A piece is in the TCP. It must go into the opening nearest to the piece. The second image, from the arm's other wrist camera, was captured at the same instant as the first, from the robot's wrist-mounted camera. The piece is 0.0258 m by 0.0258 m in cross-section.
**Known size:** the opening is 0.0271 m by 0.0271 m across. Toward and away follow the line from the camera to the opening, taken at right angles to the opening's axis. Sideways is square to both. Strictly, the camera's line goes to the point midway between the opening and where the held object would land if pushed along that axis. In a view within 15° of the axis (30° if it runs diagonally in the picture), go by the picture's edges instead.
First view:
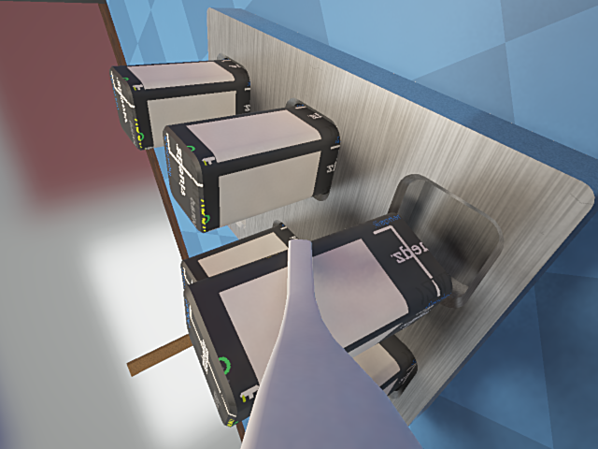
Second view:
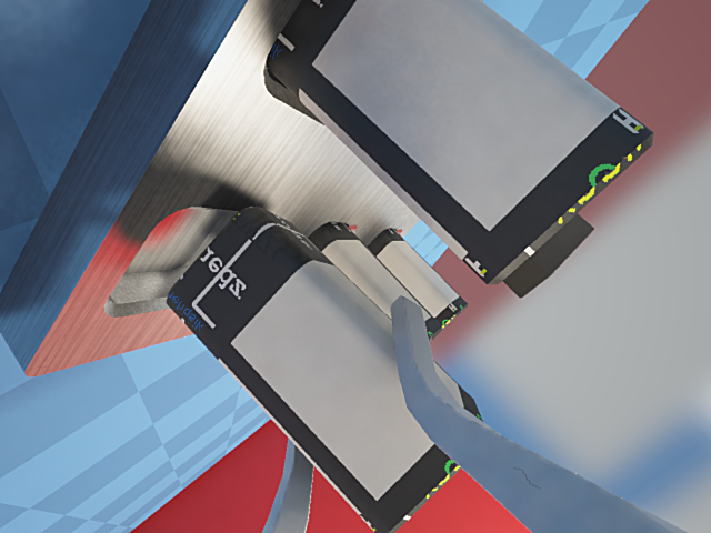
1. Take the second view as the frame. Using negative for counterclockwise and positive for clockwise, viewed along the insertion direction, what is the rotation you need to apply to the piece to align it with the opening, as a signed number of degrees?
-14°
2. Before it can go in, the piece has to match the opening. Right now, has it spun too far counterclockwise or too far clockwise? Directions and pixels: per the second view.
clockwise
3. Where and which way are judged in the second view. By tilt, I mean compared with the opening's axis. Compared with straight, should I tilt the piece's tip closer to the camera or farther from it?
Farther from the camera.
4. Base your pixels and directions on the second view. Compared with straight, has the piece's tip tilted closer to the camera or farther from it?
Closer to the camera.
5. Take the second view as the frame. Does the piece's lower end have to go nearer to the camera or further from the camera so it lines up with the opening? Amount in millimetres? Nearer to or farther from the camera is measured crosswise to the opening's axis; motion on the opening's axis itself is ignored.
Further, 3.7 mm
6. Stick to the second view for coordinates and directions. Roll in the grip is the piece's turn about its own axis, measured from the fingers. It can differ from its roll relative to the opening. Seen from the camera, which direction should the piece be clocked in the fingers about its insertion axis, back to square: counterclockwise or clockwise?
counterclockwise
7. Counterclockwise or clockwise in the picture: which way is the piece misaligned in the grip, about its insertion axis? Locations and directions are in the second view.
clockwise
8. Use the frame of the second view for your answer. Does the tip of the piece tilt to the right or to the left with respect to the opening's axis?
Left
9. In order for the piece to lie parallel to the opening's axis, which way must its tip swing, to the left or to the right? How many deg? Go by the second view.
Right, 5°
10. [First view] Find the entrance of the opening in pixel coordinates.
(430, 242)
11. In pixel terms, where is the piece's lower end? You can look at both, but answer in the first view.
(402, 268)
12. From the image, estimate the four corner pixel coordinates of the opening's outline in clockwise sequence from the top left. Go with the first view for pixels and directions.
(408, 174), (502, 233), (452, 308), (380, 248)
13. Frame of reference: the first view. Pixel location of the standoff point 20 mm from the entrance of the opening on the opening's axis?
(381, 269)
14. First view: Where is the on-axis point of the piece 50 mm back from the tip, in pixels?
(235, 346)
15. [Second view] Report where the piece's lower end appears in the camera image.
(233, 257)
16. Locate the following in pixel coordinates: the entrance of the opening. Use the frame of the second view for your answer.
(192, 263)
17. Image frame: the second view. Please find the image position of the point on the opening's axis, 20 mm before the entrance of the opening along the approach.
(246, 332)
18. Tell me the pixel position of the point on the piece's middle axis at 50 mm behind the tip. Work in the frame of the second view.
(407, 435)
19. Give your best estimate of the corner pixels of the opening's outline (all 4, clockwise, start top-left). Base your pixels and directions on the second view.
(172, 213), (264, 220), (205, 297), (106, 314)
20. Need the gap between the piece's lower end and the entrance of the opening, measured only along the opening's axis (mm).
6.4 mm
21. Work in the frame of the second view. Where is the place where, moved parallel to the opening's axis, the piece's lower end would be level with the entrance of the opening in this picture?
(215, 236)
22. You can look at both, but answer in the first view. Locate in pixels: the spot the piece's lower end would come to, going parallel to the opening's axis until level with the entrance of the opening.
(416, 260)
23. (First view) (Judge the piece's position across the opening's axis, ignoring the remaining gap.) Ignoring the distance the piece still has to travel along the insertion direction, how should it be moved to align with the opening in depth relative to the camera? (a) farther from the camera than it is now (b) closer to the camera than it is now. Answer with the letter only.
b
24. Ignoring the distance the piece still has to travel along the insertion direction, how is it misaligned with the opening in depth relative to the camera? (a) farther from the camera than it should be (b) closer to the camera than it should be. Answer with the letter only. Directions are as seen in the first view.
a
